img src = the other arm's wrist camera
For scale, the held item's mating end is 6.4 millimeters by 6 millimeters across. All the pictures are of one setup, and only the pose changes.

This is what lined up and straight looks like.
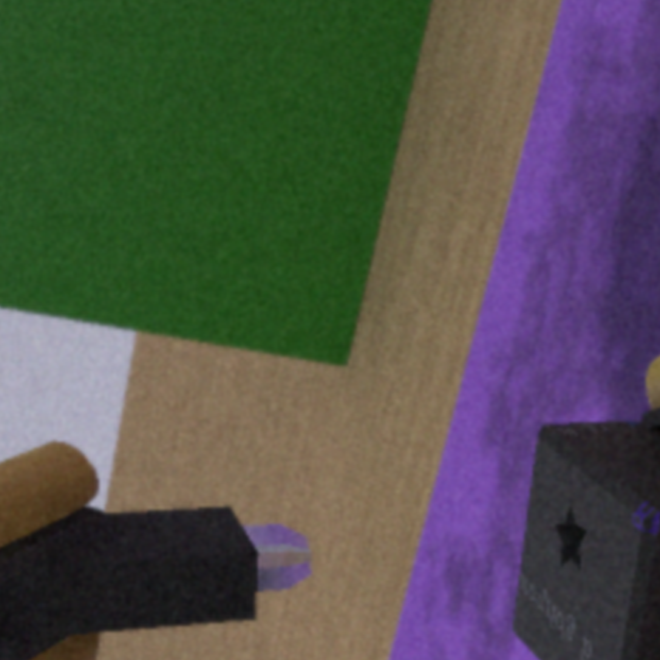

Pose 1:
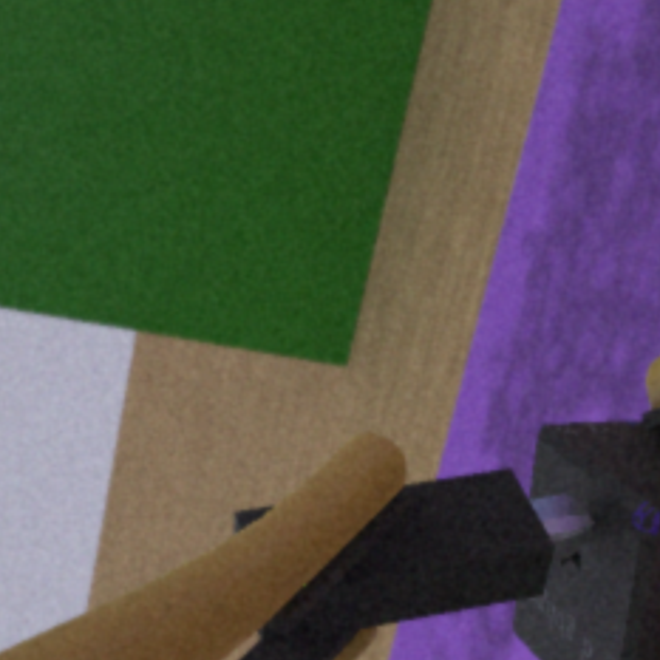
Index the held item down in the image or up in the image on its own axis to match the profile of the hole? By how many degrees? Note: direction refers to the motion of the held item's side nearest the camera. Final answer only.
21 degrees up
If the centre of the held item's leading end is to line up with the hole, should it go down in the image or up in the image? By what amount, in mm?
1.7 mm down
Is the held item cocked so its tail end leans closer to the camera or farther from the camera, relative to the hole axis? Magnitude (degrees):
3 degrees farther

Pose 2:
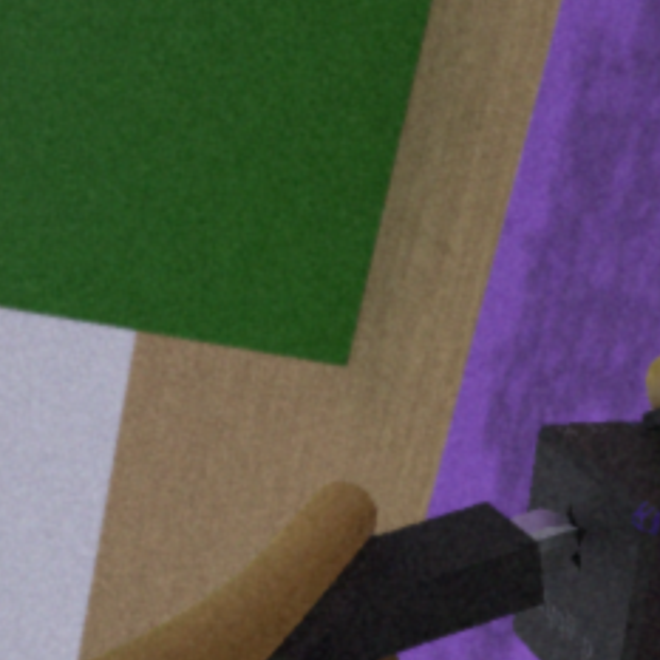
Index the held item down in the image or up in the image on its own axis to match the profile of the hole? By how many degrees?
0 degrees
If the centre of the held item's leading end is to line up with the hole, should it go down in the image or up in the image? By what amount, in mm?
0.6 mm down
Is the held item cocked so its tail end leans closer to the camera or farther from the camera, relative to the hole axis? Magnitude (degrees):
2 degrees farther

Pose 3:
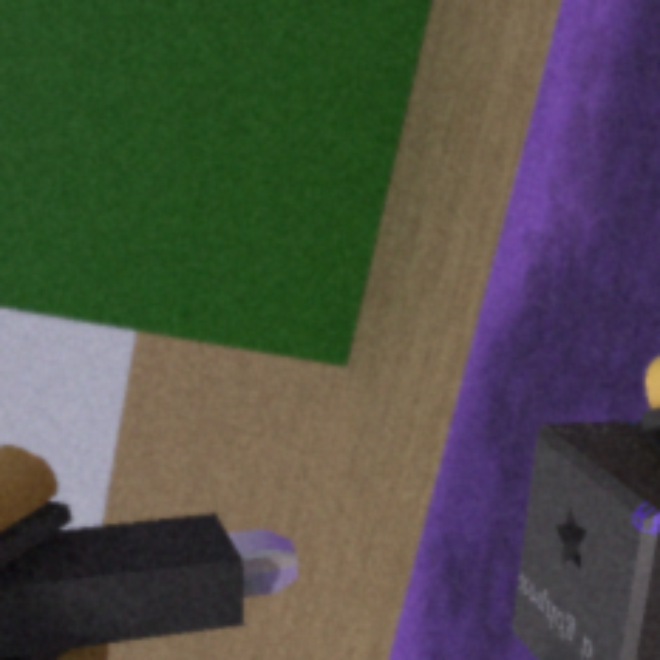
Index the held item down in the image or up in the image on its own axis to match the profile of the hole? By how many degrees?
0 degrees
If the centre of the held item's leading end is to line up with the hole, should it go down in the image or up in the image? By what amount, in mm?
0.2 mm up
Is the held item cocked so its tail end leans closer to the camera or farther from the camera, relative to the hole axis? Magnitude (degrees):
1 degree farther

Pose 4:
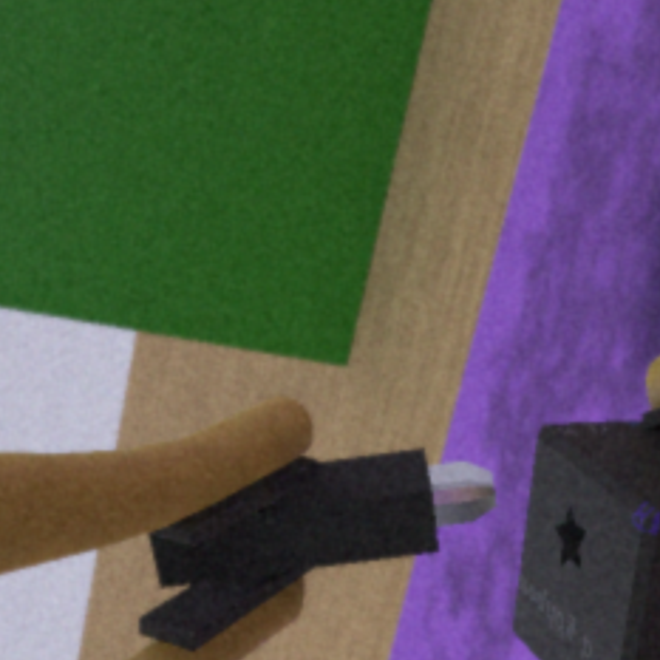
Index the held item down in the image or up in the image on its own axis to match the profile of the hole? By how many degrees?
0 degrees
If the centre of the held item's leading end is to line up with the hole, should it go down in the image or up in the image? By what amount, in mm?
5.4 mm down
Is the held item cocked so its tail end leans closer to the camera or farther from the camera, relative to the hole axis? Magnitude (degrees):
20 degrees farther

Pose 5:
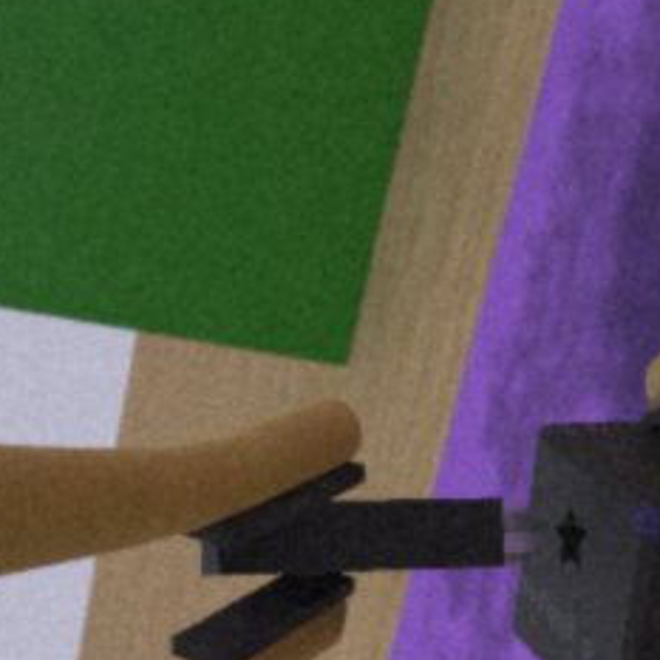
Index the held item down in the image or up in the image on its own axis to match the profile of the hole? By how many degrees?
25 degrees down
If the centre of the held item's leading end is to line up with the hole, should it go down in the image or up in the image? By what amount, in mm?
0.8 mm down
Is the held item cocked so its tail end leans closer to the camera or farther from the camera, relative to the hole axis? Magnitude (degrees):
3 degrees farther
